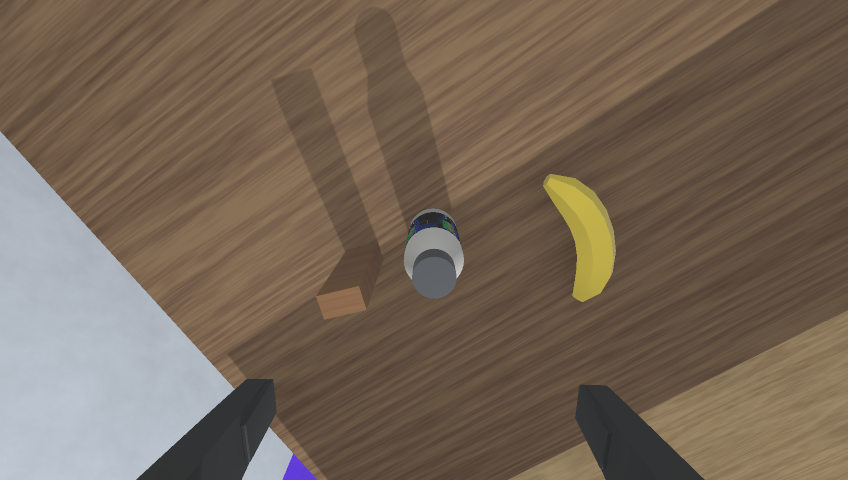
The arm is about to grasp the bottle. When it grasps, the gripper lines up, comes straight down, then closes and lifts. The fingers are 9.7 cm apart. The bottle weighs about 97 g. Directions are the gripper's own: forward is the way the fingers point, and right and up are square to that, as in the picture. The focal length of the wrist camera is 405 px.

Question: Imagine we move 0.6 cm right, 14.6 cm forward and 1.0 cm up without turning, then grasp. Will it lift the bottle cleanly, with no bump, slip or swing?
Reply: No
